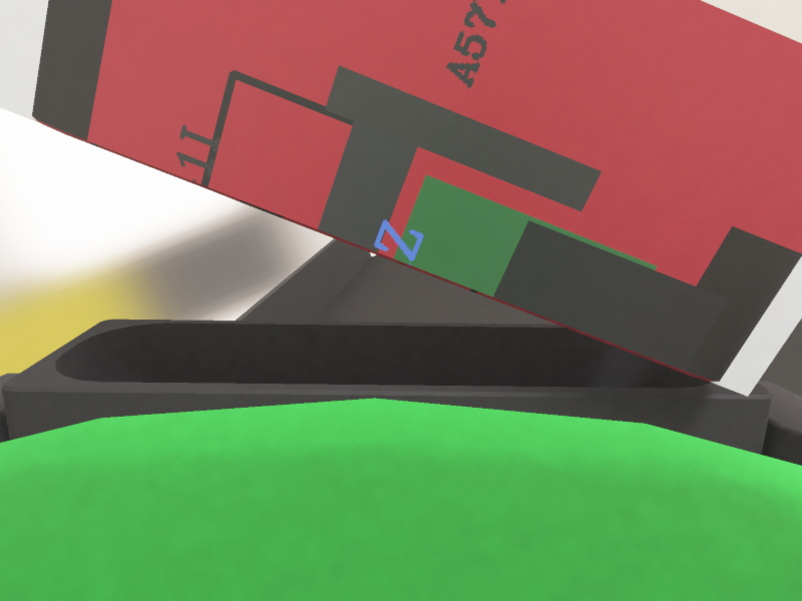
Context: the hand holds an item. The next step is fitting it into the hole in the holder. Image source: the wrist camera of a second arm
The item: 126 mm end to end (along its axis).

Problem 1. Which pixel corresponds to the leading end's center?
(394, 234)
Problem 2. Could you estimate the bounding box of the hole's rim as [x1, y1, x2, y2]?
[55, 323, 714, 387]
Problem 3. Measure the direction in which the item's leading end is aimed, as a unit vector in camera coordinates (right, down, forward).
[-0.35, 0.87, 0.35]
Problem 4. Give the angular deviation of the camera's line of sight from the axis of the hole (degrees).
70°
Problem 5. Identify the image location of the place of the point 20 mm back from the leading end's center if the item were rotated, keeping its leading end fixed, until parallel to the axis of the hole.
(396, 50)
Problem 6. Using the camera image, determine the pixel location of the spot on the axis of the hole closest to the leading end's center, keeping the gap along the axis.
(391, 224)
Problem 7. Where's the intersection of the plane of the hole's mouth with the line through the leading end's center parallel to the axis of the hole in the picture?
(392, 372)
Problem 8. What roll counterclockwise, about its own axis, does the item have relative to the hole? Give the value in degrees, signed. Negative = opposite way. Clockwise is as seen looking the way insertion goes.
-4
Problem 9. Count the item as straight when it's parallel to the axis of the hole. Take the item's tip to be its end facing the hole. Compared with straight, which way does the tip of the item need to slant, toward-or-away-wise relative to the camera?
Toward the camera
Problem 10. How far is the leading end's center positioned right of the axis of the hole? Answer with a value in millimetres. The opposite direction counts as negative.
+0.3
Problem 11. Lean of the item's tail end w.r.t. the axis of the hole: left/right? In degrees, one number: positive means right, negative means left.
+20
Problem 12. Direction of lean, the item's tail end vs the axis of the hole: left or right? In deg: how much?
Right, 20°
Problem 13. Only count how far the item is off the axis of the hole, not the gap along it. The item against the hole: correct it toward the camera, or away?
away
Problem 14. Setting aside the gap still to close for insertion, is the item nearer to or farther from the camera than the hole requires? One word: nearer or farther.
nearer
